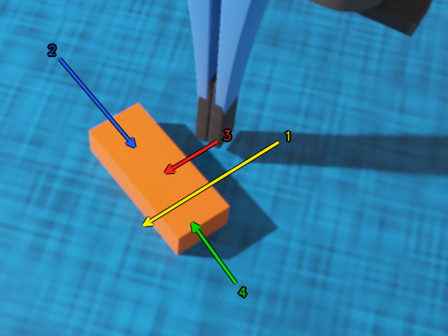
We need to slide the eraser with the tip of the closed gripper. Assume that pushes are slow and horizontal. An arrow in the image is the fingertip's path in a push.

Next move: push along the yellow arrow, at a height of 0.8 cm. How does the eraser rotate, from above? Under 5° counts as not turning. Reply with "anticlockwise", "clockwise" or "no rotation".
clockwise

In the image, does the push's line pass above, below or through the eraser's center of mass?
Below it

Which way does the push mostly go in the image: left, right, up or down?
left

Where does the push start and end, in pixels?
From [277, 142] to [144, 224]
